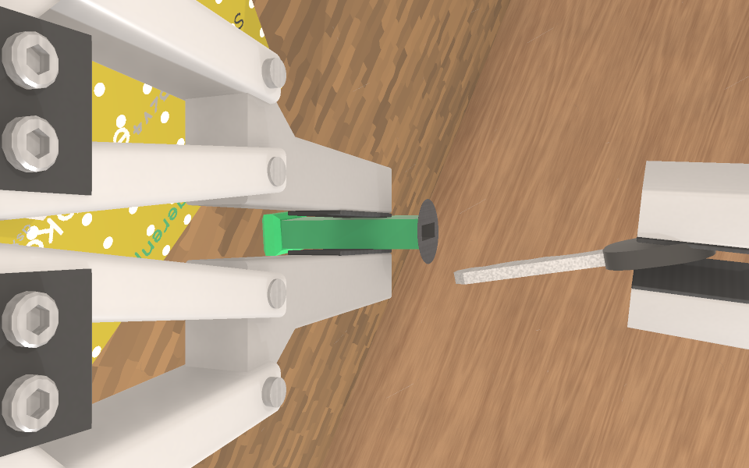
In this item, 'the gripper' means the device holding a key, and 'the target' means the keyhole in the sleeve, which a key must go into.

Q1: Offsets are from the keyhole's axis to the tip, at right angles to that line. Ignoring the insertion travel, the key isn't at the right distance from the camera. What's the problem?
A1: It's too far from the camera.
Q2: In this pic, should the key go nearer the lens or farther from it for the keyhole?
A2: Nearer
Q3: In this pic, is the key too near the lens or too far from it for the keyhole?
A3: Too far
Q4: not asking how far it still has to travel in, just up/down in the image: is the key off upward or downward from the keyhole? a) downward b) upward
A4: a
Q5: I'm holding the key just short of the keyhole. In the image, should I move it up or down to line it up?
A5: up
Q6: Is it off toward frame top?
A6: No
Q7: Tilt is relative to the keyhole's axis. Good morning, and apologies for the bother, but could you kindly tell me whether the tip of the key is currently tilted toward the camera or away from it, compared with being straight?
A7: Away
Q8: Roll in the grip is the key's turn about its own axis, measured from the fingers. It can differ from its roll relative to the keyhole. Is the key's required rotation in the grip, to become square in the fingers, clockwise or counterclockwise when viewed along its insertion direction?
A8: Counterclockwise
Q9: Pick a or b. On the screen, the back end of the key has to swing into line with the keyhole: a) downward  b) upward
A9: a
